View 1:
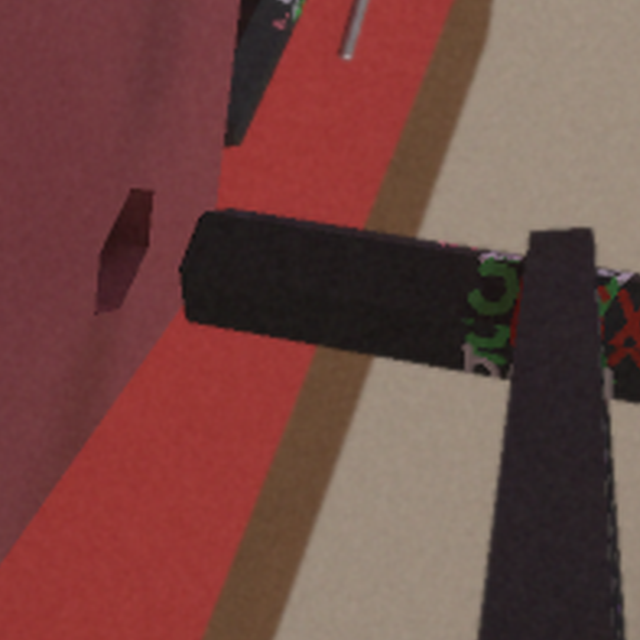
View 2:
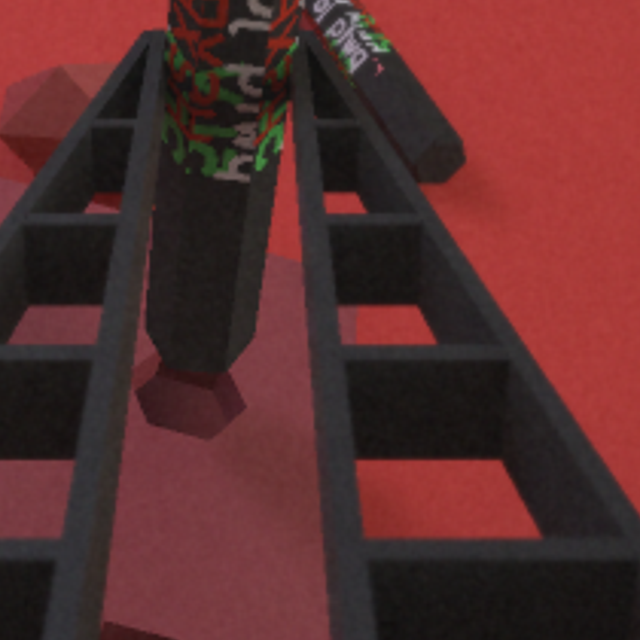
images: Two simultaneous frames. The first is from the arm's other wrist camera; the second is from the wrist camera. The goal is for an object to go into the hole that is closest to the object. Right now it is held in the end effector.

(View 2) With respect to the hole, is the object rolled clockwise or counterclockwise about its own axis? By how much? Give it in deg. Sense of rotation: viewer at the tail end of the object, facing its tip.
5° counterclockwise
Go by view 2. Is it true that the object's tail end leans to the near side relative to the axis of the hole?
yes
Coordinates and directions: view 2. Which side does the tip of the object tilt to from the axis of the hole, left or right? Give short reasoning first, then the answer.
Tip at [198, 336]
50 mm back along its center line: [229, 62]
If it were straight, that would be at [295, 55]
The difference has a component of 59.3 px left
At about 8.04 px/mm, that's 59.3 / 8.04 = 7.4 mm
Its tail end leans asin(7.4 / 50) = 9° that way, so its tip points right
Answer: right
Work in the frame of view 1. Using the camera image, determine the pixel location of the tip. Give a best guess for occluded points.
[204, 262]
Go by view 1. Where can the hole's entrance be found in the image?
[125, 250]
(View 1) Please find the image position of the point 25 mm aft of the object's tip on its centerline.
[387, 294]
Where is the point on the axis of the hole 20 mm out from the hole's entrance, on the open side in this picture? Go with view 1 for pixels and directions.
[272, 288]
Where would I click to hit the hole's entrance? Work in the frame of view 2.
[187, 390]
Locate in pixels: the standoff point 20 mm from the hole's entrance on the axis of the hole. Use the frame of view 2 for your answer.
[221, 292]
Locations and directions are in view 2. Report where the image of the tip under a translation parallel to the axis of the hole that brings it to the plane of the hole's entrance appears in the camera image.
[181, 387]
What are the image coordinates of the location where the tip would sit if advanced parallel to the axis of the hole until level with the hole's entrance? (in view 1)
[127, 242]
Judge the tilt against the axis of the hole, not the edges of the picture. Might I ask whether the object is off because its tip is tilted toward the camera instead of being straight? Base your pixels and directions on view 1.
No
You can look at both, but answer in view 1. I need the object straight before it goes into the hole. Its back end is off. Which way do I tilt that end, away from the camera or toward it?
Away from the camera.
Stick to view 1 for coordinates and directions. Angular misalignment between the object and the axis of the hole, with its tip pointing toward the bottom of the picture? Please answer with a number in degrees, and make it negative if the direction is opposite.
+4
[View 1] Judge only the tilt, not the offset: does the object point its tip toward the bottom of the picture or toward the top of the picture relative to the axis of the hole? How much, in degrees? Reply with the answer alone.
4° down
